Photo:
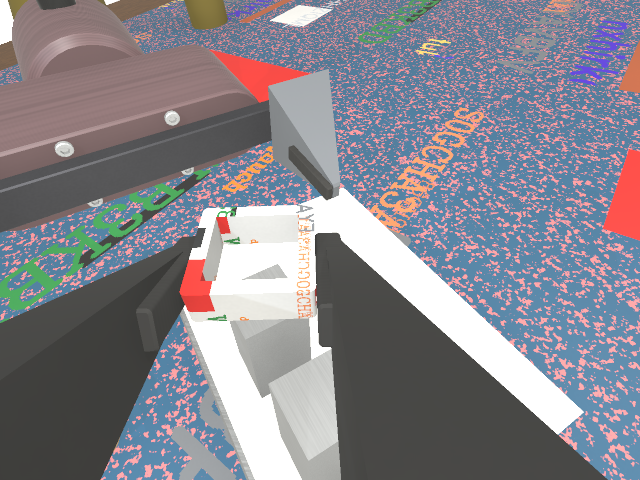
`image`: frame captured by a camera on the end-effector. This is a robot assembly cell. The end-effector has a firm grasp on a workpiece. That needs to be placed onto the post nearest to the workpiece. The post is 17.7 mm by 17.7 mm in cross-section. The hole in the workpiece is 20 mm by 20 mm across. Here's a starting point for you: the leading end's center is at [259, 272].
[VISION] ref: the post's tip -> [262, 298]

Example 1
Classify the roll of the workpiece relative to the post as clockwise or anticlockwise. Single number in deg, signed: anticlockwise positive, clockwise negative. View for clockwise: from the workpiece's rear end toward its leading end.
-29
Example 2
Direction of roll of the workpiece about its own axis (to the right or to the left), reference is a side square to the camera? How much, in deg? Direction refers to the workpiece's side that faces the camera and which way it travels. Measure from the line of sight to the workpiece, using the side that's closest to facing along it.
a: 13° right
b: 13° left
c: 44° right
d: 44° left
b
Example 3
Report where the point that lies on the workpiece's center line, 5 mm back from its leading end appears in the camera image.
[256, 258]
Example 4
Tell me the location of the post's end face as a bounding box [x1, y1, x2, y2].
[219, 263, 308, 339]
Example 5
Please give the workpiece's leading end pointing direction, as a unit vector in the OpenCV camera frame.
[0.02, 0.71, 0.70]
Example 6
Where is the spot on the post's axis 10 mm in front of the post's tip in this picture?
[258, 273]
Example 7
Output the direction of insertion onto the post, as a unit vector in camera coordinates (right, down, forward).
[0.02, 0.70, 0.71]
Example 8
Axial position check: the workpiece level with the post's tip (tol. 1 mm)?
No
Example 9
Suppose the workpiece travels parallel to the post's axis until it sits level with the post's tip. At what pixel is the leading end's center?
[264, 301]
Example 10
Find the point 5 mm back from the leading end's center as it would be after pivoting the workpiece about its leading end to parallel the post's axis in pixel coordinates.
[256, 258]
